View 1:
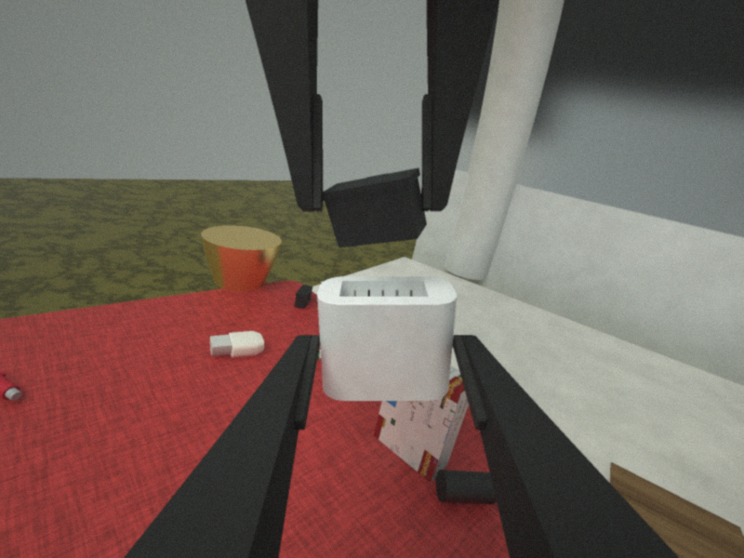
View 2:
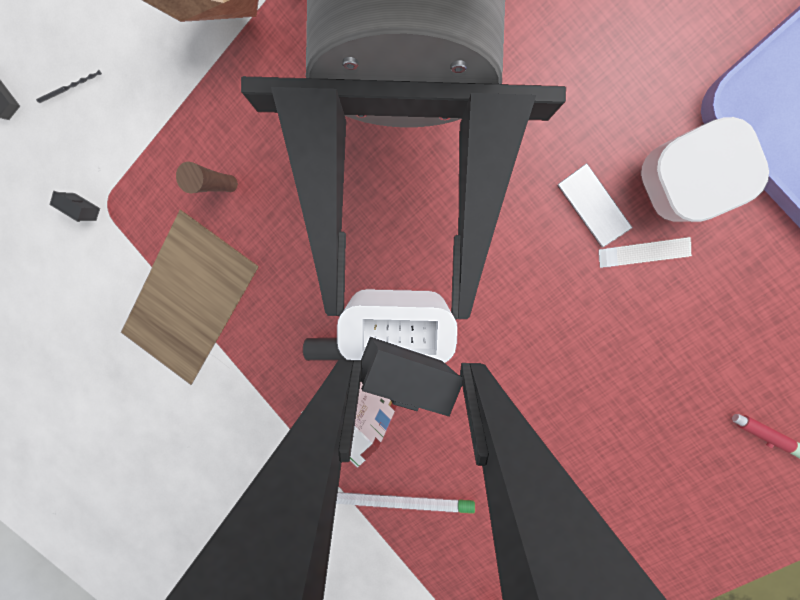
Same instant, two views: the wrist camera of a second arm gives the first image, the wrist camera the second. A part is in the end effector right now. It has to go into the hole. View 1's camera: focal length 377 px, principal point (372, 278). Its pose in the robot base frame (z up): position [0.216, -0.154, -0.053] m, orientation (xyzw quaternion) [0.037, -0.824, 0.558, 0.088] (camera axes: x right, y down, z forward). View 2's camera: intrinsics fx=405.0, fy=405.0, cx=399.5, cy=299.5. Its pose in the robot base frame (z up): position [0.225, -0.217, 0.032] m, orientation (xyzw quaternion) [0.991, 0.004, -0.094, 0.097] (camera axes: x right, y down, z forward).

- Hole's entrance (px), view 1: (383, 288)
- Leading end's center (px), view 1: (382, 236)
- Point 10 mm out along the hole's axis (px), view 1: (383, 255)
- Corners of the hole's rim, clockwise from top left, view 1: (342, 280), (423, 280), (428, 296), (339, 296)
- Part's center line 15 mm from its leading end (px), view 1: (370, 185)
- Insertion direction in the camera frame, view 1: [0.00, 0.93, 0.37]
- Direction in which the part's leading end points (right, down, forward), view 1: [0.24, 0.88, 0.40]
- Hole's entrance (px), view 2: (399, 337)
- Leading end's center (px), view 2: (400, 365)
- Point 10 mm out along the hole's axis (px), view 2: (399, 346)
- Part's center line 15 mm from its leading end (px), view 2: (413, 382)
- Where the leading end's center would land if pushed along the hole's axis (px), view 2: (400, 350)
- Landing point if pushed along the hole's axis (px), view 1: (382, 282)

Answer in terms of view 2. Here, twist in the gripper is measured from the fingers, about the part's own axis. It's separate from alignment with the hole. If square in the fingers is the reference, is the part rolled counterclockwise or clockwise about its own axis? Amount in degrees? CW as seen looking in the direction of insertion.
Clockwise, 20°

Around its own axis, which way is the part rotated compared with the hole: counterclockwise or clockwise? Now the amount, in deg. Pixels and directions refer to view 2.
Clockwise, 21°

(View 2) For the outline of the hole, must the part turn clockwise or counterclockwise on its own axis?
Counterclockwise

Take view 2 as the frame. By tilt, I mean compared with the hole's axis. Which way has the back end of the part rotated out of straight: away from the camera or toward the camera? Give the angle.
Toward the camera, 2°

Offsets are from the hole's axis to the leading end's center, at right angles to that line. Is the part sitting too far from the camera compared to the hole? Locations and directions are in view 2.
Yes

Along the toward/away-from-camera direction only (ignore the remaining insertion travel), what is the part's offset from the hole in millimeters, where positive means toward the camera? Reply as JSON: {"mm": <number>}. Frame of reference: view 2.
{"mm": -4.6}

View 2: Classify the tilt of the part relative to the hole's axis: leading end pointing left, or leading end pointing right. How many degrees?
Left, 14°

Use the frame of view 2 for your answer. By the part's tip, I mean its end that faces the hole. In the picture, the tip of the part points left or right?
left
